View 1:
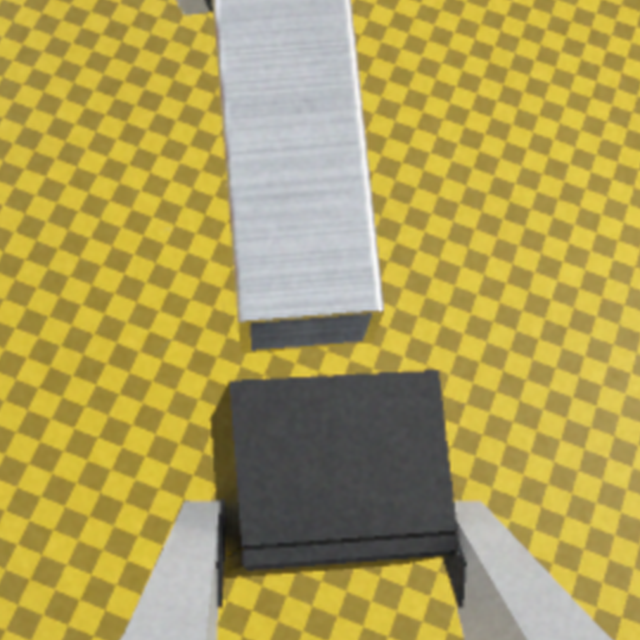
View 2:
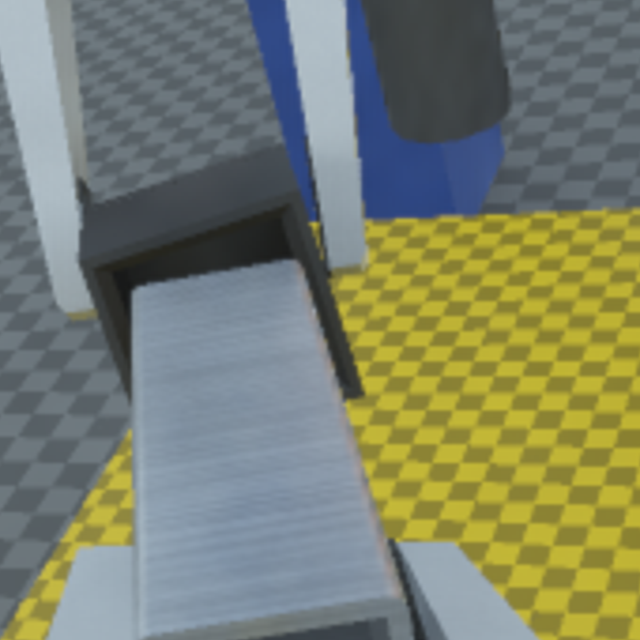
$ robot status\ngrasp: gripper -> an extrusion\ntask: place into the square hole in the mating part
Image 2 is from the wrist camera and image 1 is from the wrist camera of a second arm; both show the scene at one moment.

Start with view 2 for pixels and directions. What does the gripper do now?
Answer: Twist the extrusion 8° anticlockwise, as seen from its rear end. Then guide it straight in.

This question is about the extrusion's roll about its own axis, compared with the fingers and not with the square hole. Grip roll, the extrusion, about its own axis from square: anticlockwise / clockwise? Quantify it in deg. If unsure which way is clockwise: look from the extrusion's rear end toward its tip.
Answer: 10° anticlockwise
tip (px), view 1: (309, 332)
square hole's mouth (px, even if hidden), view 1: (316, 395)
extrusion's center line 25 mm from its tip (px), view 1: (293, 169)
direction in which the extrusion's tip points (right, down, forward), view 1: [0.08, 0.97, -0.21]
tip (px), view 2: (229, 353)
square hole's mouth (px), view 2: (223, 329)
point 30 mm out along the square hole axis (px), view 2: (238, 424)
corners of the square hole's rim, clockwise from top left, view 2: (110, 276), (281, 221), (334, 380), (167, 433)
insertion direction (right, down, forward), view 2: [0.01, -0.33, 0.95]
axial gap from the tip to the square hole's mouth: 9.2 mm
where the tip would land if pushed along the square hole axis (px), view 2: (225, 327)
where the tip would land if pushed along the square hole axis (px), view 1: (314, 395)
